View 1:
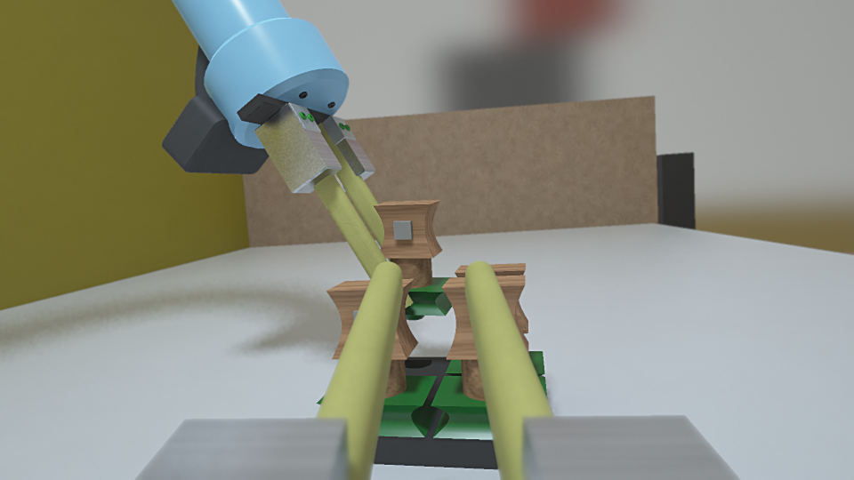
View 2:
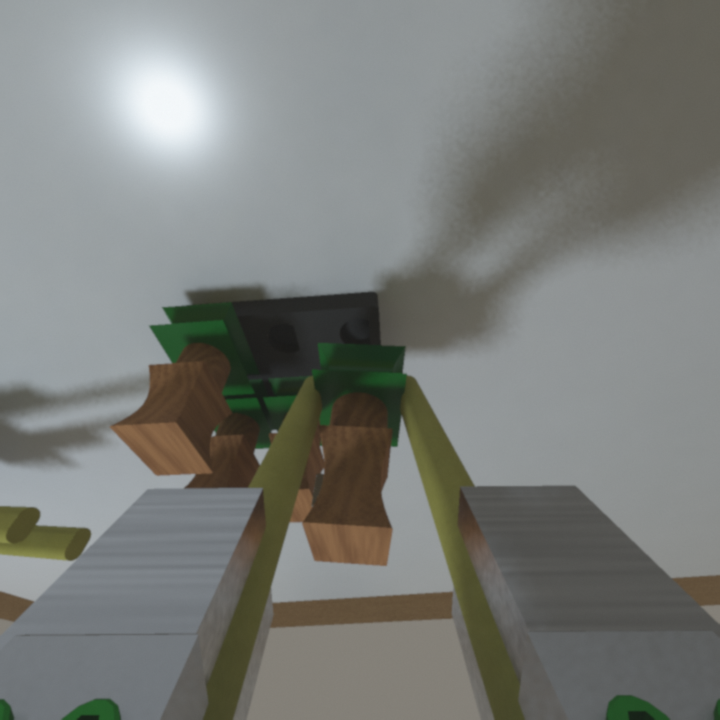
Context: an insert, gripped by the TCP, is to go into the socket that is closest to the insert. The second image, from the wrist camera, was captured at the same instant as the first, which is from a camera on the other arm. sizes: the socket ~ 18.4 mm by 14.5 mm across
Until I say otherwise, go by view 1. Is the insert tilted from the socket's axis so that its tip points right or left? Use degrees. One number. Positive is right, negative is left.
-1
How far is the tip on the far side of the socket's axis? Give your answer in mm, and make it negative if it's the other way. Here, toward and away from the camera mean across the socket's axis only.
1.7
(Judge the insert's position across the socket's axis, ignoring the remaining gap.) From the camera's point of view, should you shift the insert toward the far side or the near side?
The near side
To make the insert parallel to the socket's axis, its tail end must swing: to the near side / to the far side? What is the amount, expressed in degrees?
far side, 4 deg
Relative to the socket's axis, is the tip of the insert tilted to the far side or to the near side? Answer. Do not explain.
far side
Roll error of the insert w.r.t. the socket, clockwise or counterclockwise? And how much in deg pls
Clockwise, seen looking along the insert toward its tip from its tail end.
clockwise, 4 deg
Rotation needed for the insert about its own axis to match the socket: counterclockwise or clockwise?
counterclockwise
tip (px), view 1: [414, 317]
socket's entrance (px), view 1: [416, 362]
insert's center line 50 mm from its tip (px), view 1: [409, 233]
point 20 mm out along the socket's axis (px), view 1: [414, 329]
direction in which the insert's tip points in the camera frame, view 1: [0.05, 0.99, 0.16]
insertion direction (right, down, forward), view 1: [0.07, 0.99, 0.09]
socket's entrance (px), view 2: [358, 334]
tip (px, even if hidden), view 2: [362, 373]
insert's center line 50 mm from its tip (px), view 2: [353, 487]
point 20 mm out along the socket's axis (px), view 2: [358, 362]
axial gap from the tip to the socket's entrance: 27.1 mm
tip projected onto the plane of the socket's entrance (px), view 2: [362, 333]
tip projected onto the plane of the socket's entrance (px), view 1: [417, 361]
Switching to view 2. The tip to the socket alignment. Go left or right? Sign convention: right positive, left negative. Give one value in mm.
-1.7
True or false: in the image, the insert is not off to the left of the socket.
True
